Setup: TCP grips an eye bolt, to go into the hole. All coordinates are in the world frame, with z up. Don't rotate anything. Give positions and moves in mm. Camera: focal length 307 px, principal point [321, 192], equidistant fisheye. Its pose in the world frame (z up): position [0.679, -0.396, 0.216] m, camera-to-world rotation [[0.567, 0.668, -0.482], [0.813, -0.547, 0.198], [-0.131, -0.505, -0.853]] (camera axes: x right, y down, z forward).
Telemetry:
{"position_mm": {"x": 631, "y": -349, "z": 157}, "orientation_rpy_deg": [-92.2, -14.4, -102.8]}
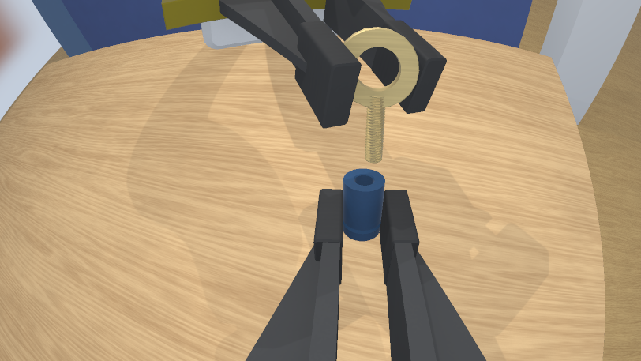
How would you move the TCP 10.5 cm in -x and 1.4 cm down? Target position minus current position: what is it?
{"x": -105, "y": 0, "z": -14}

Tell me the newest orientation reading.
[-92.2, -14.4, -102.8]

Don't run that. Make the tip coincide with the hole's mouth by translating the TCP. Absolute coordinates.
{"x": 633, "y": -355, "z": 152}
